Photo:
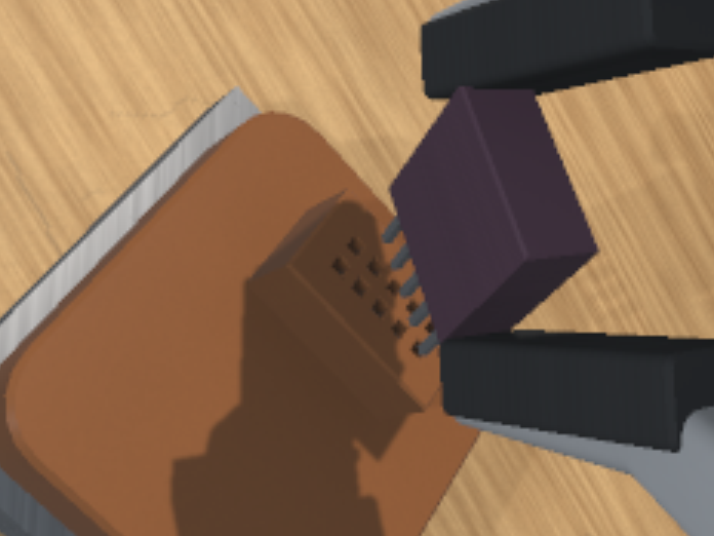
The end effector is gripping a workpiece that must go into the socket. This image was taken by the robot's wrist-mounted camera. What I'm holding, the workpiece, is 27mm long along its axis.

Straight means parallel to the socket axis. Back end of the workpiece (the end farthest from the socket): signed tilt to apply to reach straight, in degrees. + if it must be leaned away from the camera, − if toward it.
8°
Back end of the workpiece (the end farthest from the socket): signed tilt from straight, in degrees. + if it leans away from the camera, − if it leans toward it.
-8°
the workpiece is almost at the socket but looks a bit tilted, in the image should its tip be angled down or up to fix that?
its tip should be angled up.
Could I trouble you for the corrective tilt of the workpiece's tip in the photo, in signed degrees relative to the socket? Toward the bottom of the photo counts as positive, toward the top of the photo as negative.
-16°
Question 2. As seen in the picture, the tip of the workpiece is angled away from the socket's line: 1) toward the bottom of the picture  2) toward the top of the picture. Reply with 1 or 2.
1
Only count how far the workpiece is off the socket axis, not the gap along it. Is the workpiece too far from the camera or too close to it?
Too close to the camera, by 0.7 mm.
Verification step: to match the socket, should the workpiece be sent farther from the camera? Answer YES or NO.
YES
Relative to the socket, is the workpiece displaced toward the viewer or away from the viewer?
Toward the viewer
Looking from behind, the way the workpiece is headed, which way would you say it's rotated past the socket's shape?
Clockwise.
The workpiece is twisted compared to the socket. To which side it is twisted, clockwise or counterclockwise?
Clockwise
